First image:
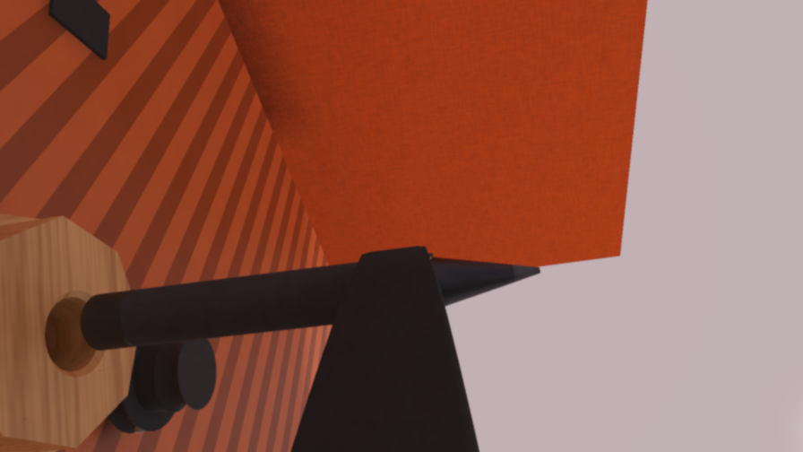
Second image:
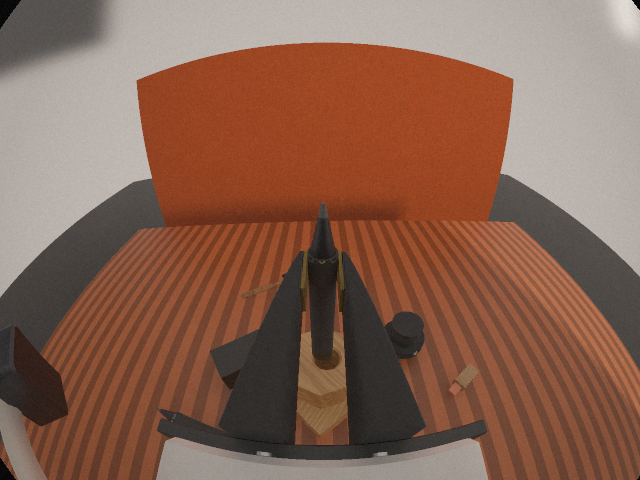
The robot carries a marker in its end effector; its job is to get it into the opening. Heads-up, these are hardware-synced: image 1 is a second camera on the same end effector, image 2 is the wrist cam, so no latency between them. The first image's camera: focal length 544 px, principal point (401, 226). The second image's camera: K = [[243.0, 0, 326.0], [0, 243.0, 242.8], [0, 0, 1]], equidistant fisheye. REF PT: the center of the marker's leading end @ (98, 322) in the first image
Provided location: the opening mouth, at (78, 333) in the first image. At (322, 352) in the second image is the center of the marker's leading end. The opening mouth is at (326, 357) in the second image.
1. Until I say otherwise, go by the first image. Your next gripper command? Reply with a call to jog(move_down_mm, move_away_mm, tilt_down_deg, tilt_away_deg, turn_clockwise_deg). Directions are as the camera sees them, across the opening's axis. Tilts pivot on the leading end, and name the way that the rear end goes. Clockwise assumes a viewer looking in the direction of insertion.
jog(2.6, 2.9, -1, -1, 0)
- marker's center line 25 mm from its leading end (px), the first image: (172, 313)
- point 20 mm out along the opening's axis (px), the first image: (135, 325)
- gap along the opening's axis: 0.93 cm
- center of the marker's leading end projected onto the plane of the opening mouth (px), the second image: (322, 357)
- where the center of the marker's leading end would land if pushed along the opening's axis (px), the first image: (71, 325)
